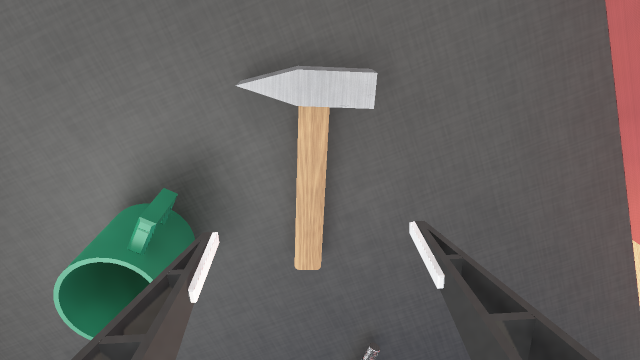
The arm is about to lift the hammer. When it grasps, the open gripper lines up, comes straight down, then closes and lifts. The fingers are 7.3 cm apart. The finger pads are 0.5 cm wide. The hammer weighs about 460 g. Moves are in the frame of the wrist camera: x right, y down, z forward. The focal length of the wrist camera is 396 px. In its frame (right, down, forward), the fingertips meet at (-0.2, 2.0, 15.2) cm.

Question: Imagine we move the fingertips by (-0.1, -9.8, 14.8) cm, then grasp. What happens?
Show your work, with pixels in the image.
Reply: Open fingertips: (267, 79) and (363, 74)
Their height above the table: 0.9 cm
Way in: a finger hits the hammer at (367, 74).
Answer: A finger hits the hammer on the way in.

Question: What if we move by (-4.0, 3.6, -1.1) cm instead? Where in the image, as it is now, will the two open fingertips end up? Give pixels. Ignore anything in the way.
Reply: (98, 342) and (304, 330)

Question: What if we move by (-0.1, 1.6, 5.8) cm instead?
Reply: (245, 252) and (382, 244)

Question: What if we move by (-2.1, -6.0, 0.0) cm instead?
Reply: (162, 80) and (353, 72)

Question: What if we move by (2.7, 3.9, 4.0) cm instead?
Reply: (295, 304) and (445, 296)

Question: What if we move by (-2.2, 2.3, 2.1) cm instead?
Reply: (179, 283) and (347, 274)

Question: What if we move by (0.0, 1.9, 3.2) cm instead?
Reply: (236, 267) and (394, 258)

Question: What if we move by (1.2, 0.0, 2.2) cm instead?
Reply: (259, 229) and (425, 221)
